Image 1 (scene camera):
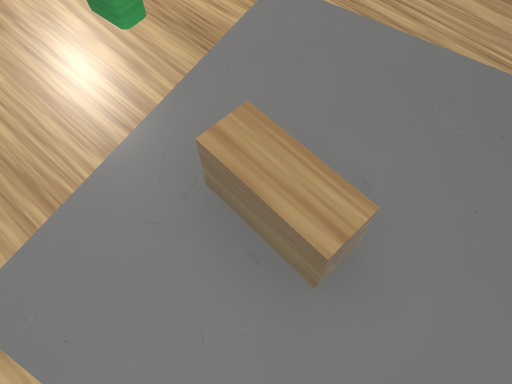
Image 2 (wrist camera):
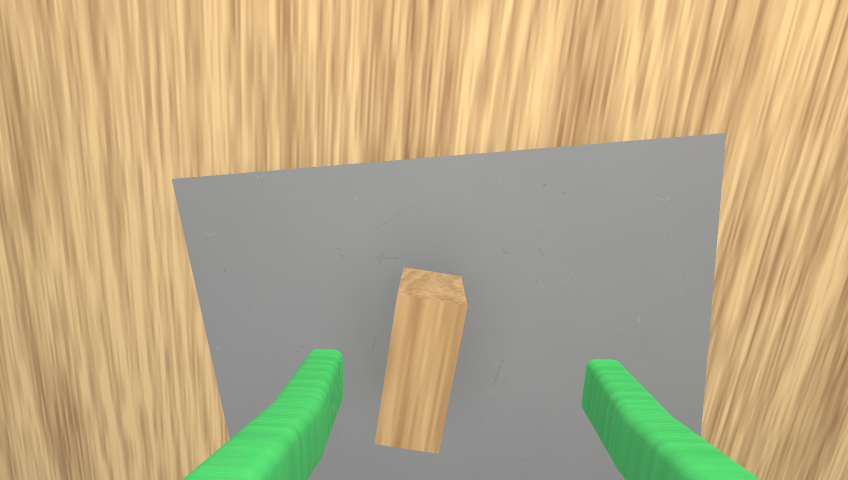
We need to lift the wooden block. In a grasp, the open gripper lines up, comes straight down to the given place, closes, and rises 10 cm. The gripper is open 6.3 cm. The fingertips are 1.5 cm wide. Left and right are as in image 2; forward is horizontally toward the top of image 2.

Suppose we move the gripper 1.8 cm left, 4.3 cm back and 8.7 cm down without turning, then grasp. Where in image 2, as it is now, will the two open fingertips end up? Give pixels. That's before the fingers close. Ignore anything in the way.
(348, 357) and (476, 361)

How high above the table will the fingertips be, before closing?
2.3 cm

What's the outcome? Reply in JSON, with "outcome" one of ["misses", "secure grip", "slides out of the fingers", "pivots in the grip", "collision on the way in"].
{"outcome": "secure grip"}

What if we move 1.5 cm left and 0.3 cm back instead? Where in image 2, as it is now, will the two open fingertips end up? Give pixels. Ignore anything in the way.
(287, 387) and (525, 396)

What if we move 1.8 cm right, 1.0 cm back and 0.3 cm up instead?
(411, 417) and (653, 426)

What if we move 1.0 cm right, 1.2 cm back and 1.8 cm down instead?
(389, 379) and (593, 386)

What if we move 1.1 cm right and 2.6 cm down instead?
(393, 332) and (589, 339)
